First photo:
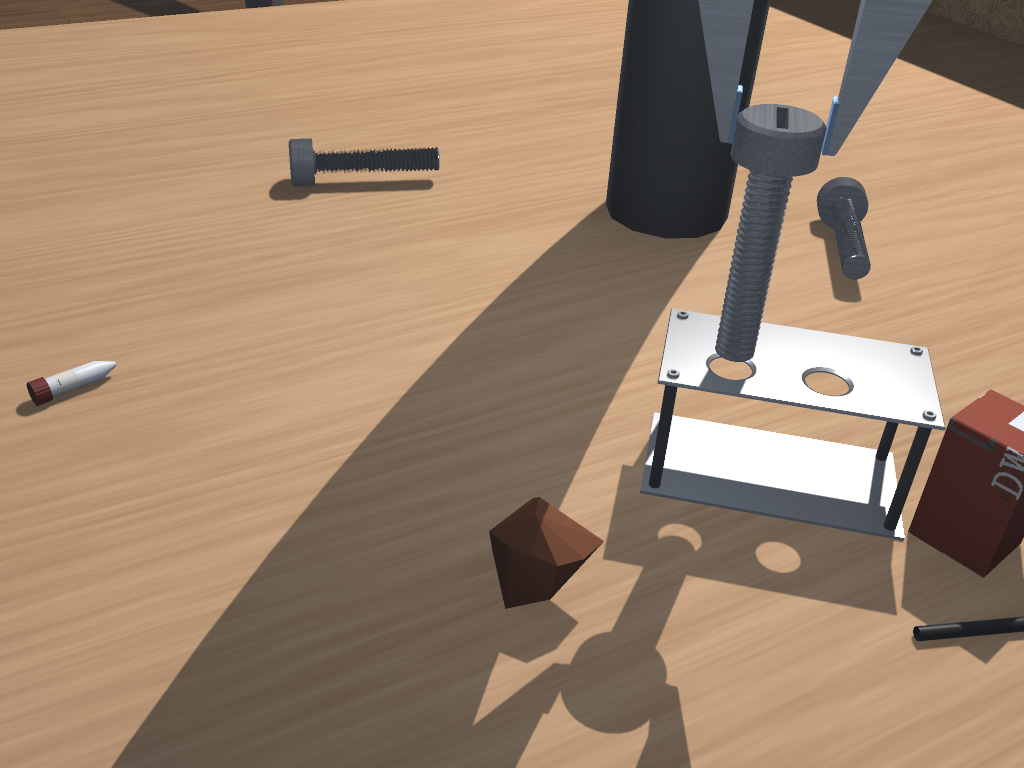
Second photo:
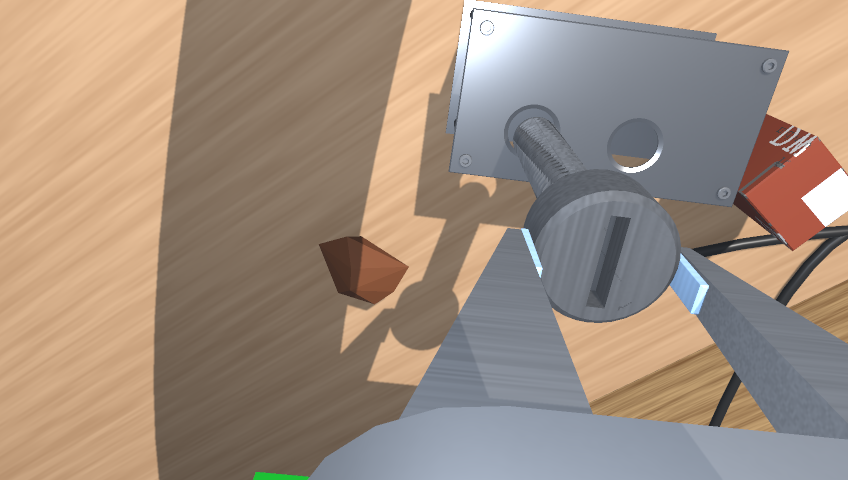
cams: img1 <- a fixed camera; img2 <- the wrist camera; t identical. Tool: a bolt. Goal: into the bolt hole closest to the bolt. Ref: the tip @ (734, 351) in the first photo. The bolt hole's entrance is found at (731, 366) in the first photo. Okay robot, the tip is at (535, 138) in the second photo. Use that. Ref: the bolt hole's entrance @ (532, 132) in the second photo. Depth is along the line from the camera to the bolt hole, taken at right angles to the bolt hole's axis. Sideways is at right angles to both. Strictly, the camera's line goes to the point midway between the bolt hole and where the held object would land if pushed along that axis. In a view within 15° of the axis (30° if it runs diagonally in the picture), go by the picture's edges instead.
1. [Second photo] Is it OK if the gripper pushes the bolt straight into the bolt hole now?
Yes. It's lined up and straight, so guide it straight in.
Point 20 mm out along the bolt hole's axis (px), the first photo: (740, 323)
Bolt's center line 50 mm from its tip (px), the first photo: (757, 239)
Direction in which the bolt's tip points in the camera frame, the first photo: [-0.05, 0.82, 0.58]
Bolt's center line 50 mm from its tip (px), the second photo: (562, 186)
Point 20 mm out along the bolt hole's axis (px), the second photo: (541, 148)
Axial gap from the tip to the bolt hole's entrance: 7 mm
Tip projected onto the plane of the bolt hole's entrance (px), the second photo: (532, 133)
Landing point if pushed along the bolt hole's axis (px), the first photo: (731, 366)
